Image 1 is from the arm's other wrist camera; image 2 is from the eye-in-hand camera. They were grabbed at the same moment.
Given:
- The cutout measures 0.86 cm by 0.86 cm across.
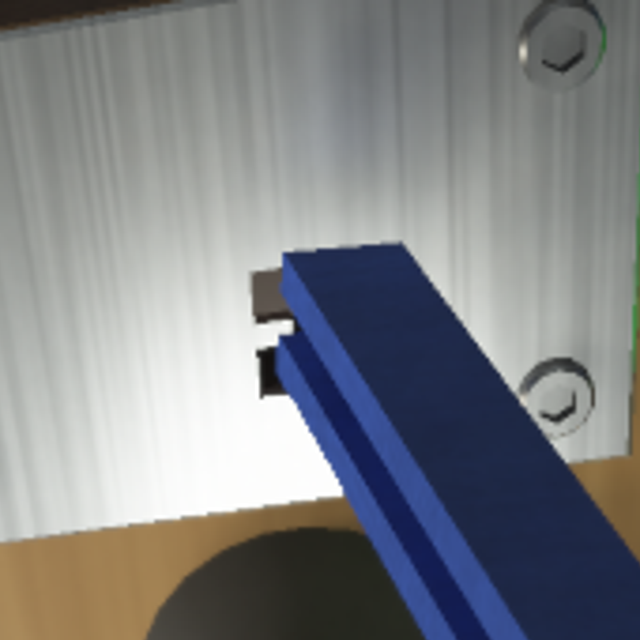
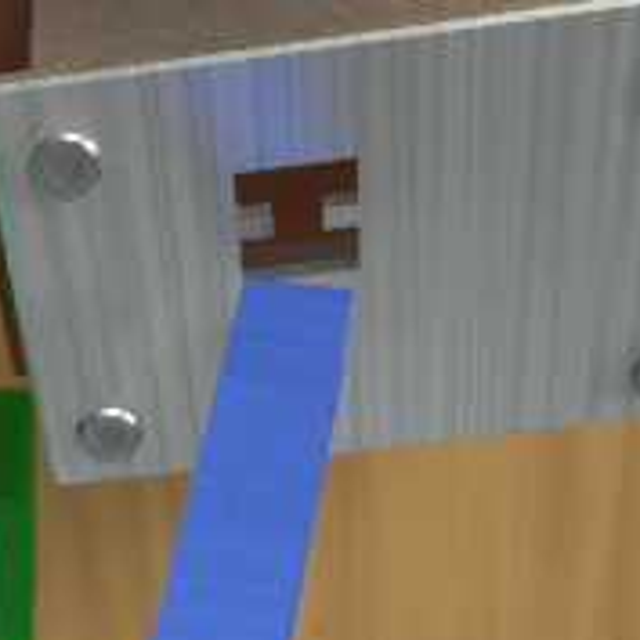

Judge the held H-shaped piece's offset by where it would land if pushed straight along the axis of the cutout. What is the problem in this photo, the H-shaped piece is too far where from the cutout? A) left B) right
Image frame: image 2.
A

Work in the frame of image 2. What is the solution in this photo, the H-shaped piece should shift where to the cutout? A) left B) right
B

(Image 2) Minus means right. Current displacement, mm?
1 mm

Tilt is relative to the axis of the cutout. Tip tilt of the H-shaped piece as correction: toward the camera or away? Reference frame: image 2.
As correction, the tip should be tilted 4° toward the camera.

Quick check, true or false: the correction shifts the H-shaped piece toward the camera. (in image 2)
True

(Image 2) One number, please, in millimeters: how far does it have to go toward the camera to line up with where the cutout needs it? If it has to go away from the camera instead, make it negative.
+4 mm

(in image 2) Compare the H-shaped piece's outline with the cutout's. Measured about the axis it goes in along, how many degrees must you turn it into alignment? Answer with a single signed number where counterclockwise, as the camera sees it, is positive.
+8 degrees

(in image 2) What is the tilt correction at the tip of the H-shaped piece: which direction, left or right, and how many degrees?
Left, 10°

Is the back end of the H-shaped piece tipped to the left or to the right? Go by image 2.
left
